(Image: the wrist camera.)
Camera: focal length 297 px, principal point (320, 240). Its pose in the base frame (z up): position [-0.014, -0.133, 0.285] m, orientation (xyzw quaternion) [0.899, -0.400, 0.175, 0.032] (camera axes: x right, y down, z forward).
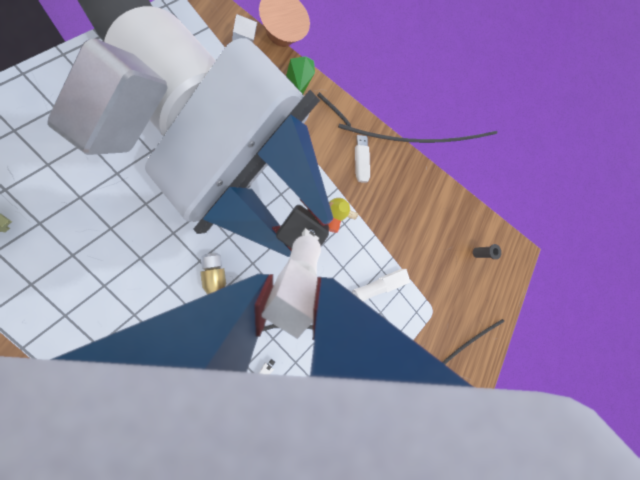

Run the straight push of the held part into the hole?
Yes. It's lined up and straight, so guide it straight in.

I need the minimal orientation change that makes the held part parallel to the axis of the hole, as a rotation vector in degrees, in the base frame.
[0, 0, 0]

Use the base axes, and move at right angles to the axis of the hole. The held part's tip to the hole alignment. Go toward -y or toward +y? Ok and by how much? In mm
+y, 0.1 mm

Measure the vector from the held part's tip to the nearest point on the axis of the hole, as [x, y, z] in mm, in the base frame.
[-0.1, 0.1, -0.1]
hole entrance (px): (311, 232)
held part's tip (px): (311, 232)
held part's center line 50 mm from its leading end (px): (302, 265)
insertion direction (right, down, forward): [0.05, -0.33, 0.94]
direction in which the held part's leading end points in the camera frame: [0.06, -0.33, 0.94]
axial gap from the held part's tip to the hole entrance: 0.2 mm
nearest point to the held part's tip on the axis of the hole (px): (310, 232)
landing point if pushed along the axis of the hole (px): (311, 232)
